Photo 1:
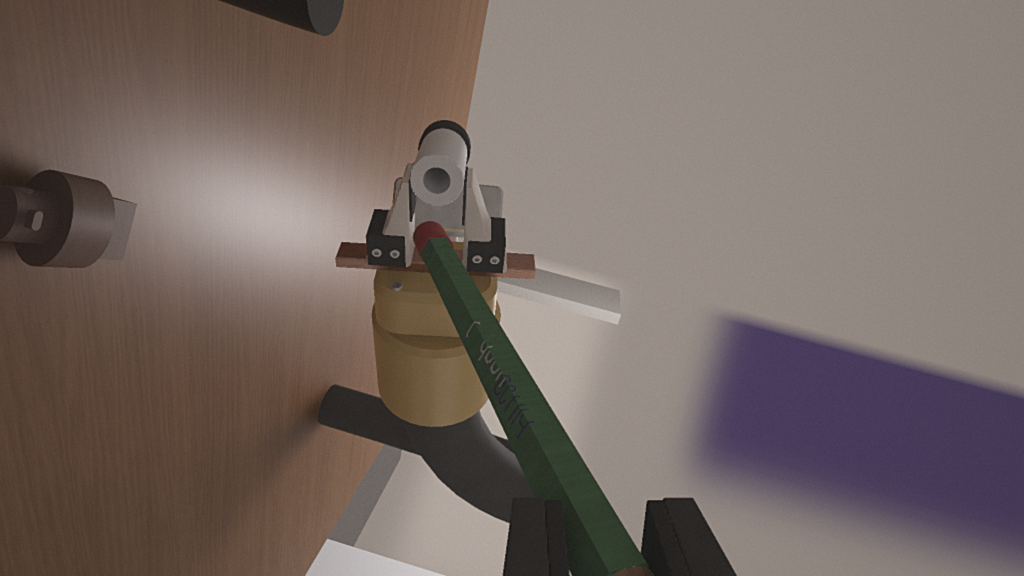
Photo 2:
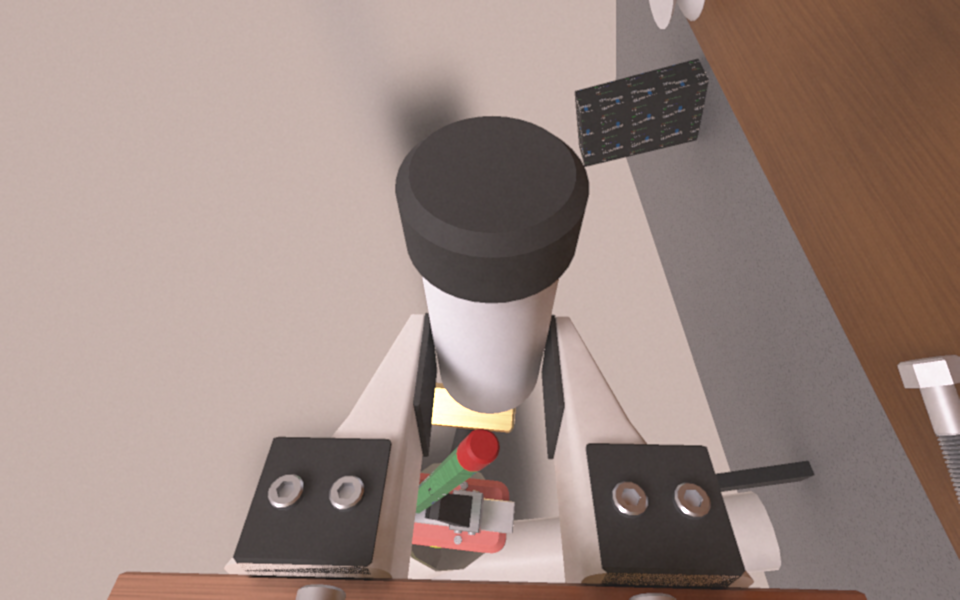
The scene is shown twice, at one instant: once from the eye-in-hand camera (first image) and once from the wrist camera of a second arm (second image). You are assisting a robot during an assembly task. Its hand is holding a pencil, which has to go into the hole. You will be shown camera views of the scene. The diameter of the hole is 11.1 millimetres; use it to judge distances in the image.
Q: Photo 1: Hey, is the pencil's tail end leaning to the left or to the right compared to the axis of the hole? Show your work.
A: Leading end at [428, 235]
50 mm back along its center line: [467, 307]
If it were straight, that would be at [409, 317]
The difference has a component of 54.0 px to the right
At about 4.07 px/mm, that's 54.0 / 4.07 = 13.3 mm
Its tail end leans asin(13.3 / 50) = 15° that way, so its leading end points to the left
So: right
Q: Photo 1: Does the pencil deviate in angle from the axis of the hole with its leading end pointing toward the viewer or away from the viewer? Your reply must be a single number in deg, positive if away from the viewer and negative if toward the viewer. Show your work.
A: Leading end at [428, 235]
50 mm back along its center line: [467, 307]
If it were straight, that would be at [409, 317]
The difference has a component of 17.8 px toward the viewer
At about 3.44 px/mm, that's 17.8 / 3.44 = 5.2 mm
Its tail end leans asin(5.2 / 50) = 6° that way, so its leading end points away from the viewer
So: 6
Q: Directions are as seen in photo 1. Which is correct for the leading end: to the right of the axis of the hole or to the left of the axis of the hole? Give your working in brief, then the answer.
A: Leading end at [428, 235], hole at [436, 180]
Gap along the axis ≈ 49.7 mm
Pushed straight in, it lands at [439, 186]
Its miss has a component of 4.2 px to the right
Scale that way ≈ 2.5 px/mm
Offset = 4.2 / 2.5 = 1.7 mm
So: right
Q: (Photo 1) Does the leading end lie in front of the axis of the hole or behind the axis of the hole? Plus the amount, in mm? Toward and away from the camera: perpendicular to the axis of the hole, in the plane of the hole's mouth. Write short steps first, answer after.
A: Leading end at [428, 235], hole at [436, 180]
Gap along the axis ≈ 49.7 mm
Pushed straight in, it lands at [439, 186]
Its miss has a component of 4.5 px away from the viewer
Scale that way ≈ 2.36 px/mm
Offset = 4.5 / 2.36 = 1.9 mm
So: behind, 1.9 mm
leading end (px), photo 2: [484, 445]
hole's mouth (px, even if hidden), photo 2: [489, 367]
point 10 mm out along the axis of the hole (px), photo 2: [489, 385]
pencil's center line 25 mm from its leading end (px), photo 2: [463, 462]
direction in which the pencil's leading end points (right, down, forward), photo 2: [0.27, -0.48, -0.84]
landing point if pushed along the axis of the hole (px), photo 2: [483, 376]
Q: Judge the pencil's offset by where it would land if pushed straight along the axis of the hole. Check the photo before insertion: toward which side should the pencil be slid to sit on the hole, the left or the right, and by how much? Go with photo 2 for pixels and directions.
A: The right, 1.3 mm
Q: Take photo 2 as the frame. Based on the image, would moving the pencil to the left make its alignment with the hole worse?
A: Yes
